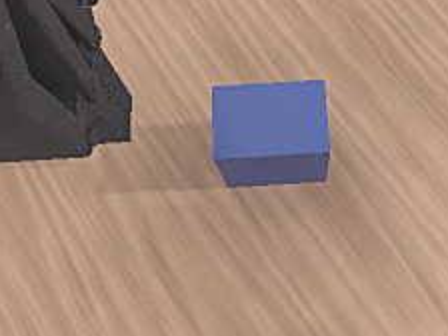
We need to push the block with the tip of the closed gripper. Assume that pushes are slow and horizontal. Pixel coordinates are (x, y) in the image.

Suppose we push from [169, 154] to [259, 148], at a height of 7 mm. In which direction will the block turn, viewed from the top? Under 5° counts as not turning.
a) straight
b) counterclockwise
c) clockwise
a
